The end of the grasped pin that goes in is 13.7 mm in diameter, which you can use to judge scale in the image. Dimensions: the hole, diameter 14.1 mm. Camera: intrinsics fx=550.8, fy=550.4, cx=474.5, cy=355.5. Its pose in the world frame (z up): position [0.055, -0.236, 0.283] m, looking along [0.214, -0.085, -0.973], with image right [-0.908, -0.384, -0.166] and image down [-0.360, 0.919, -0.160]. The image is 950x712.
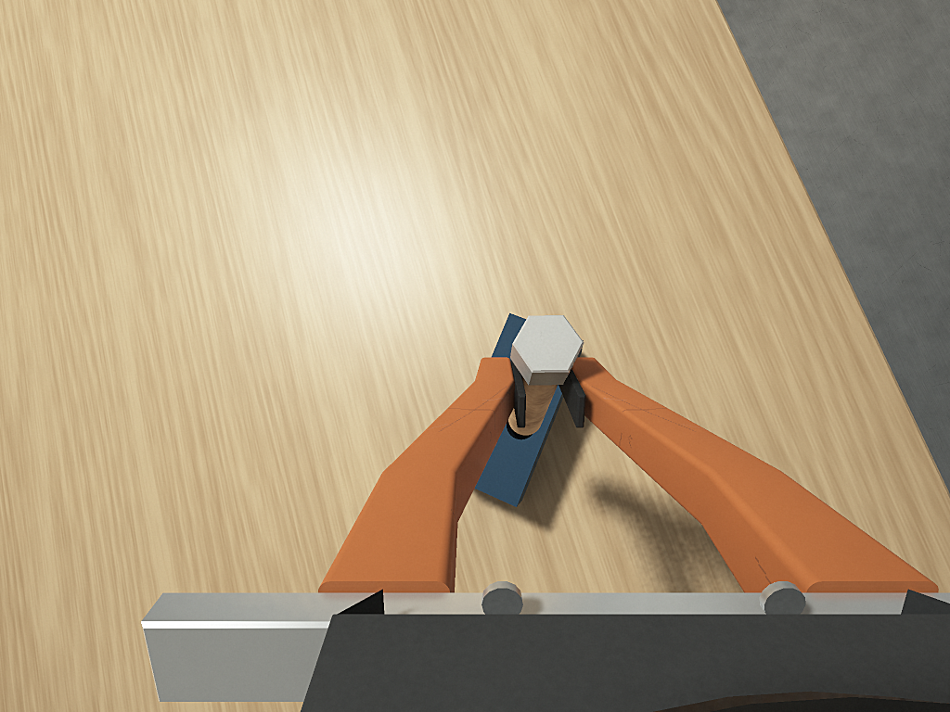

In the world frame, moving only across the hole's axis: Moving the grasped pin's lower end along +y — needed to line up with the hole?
Yes

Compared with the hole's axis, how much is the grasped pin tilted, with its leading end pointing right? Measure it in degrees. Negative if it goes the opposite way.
-9.3

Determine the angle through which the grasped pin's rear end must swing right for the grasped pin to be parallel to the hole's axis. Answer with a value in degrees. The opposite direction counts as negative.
-9.3

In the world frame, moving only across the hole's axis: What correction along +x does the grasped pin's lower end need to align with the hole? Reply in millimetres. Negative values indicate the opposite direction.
4

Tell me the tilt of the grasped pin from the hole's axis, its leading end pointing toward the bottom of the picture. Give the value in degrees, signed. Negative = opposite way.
13.1

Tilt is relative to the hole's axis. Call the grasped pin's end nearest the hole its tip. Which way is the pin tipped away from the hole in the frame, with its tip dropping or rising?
dropping

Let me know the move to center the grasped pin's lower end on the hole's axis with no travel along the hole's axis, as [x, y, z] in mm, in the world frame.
[4.3, 2.5, 0.0]

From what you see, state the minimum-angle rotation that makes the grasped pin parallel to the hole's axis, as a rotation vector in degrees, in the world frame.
[-16, 4, 0]

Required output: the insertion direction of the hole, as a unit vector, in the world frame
[0.00, 0.00, -1.00]

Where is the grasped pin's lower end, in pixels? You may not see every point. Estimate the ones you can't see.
(524, 419)

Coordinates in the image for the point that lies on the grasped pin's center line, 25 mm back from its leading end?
(530, 400)

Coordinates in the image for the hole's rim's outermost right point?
(535, 424)

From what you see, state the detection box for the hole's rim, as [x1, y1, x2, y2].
[506, 410, 535, 439]

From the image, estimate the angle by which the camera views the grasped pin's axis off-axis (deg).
16.6

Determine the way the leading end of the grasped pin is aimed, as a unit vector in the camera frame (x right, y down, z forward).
[0.00, 0.38, 0.92]

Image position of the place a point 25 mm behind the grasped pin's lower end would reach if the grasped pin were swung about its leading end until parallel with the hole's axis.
(519, 416)

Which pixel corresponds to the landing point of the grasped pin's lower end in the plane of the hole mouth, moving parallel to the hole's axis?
(531, 423)
